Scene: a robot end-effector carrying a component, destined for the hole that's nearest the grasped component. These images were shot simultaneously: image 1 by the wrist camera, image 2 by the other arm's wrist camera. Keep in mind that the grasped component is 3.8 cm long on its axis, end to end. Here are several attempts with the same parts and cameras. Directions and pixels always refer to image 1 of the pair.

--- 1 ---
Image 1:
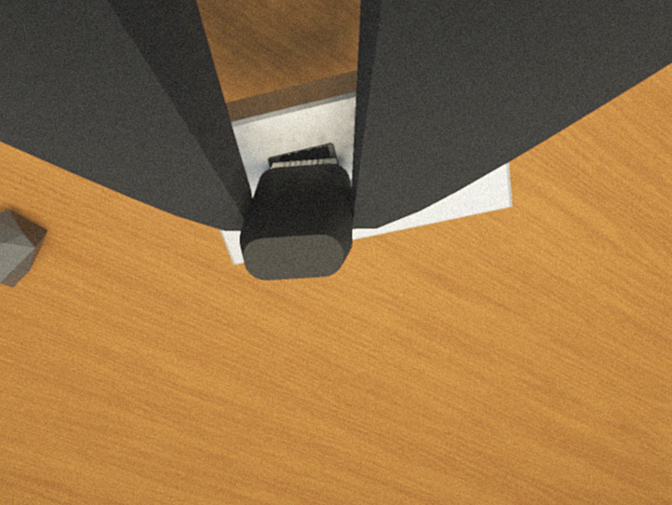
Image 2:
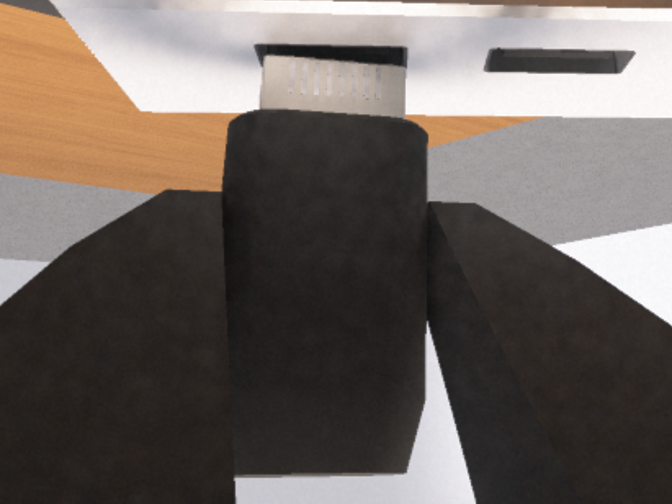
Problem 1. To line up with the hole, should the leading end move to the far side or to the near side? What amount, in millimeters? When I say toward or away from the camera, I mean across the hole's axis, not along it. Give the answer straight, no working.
1.8 mm to the near side

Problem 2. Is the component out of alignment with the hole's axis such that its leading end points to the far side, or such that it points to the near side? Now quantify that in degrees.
5° to the far side

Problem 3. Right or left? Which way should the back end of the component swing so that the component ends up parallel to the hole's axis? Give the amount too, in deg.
2° right

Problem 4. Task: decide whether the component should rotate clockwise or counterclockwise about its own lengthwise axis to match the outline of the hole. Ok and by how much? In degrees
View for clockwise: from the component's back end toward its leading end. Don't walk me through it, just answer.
9° counterclockwise

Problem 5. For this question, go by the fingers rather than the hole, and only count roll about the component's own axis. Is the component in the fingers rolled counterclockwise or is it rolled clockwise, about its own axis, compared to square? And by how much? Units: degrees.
4° counterclockwise

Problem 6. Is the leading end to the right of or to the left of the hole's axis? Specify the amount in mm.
0.5 mm right
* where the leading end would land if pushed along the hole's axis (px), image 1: (306, 173)
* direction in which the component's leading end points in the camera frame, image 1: [0.03, -0.47, 0.88]

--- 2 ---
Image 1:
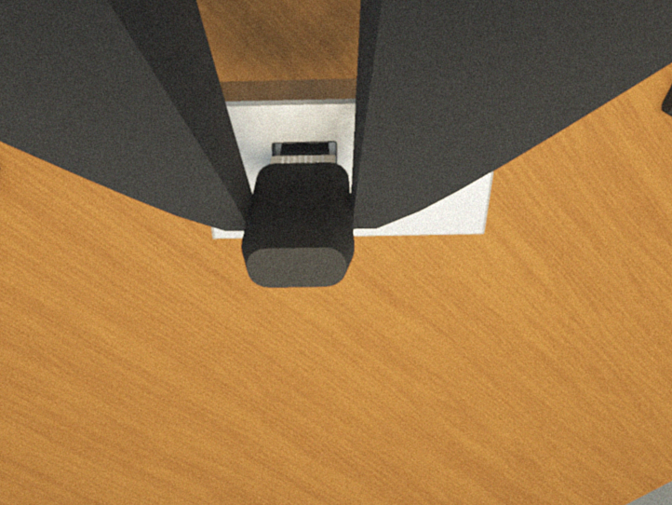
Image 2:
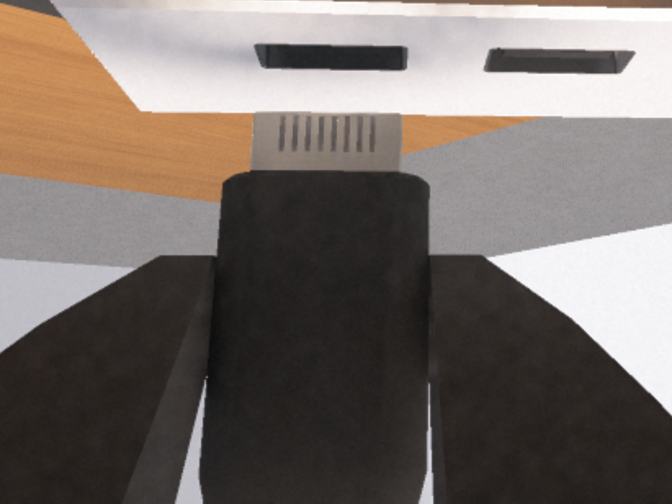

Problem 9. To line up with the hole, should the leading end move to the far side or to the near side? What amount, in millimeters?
0.0 mm

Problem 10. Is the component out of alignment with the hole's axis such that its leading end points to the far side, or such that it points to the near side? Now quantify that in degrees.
0°

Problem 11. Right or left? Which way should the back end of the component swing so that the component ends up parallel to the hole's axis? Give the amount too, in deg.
0°

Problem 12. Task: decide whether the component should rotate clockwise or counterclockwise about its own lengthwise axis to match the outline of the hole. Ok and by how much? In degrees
0°

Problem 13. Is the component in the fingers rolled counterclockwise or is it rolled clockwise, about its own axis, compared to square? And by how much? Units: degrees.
0°

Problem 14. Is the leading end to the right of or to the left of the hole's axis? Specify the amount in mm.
0.0 mm
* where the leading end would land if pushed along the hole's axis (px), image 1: (304, 157)
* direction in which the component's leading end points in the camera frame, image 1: [0.01, -0.55, 0.84]
